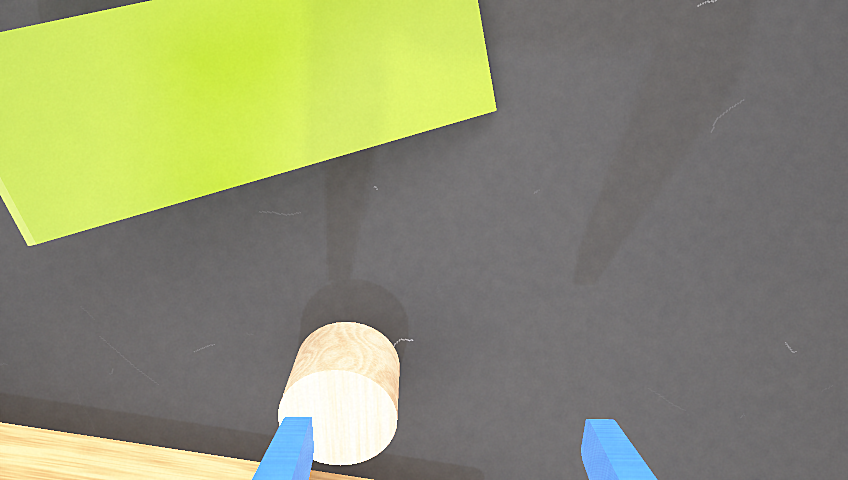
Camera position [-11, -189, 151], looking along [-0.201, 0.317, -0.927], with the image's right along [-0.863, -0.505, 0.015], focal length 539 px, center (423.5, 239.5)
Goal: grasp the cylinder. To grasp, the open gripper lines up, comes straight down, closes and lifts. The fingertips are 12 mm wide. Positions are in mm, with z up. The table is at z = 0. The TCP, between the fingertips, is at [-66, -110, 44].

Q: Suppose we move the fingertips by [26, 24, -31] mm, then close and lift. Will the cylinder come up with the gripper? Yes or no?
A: Yes

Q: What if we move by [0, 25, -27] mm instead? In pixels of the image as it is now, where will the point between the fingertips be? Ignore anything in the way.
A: [402, 427]

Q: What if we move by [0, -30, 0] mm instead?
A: [516, 343]
